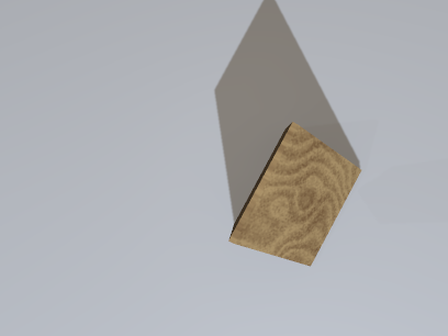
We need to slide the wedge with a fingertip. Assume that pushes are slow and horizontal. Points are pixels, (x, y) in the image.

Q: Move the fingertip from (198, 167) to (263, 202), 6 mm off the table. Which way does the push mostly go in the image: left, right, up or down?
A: right

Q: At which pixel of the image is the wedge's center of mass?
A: (288, 193)

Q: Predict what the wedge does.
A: It slides, and turns counterclockwise by about 15° (seen from above).
